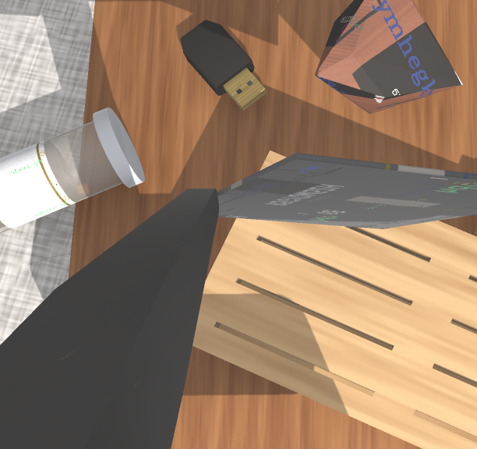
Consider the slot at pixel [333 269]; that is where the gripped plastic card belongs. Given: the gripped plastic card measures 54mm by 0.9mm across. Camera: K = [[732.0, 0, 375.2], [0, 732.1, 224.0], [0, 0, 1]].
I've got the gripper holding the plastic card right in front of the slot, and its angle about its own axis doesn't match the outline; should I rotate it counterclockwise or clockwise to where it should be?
Rotate it 23° clockwise.

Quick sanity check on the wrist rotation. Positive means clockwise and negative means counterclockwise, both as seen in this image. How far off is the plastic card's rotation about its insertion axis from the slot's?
-23°

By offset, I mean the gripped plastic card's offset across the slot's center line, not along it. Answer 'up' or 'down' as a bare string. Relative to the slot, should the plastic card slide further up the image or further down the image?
down

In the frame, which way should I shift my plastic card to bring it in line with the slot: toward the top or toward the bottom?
bottom

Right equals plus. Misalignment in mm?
-10 mm

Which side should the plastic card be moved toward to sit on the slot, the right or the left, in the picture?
right

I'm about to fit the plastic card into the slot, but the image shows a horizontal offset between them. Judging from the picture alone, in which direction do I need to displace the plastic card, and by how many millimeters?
Right, 10 mm.

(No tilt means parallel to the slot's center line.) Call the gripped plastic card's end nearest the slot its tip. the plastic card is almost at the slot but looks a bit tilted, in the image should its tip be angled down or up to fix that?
its tip should be angled down.

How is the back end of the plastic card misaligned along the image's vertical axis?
Tilted down

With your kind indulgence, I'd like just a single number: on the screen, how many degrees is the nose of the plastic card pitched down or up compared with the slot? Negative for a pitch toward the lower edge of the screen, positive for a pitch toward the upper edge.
+8°

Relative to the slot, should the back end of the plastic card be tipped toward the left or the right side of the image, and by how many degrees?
Toward the left side, 25 degrees
